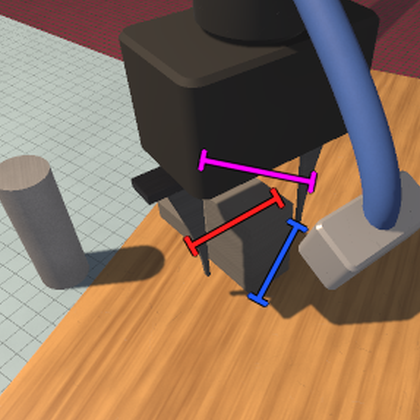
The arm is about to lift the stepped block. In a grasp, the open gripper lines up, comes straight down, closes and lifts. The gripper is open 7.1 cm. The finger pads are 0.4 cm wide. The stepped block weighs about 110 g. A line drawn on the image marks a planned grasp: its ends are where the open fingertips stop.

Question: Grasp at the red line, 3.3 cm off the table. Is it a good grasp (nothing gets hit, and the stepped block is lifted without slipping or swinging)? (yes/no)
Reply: yes
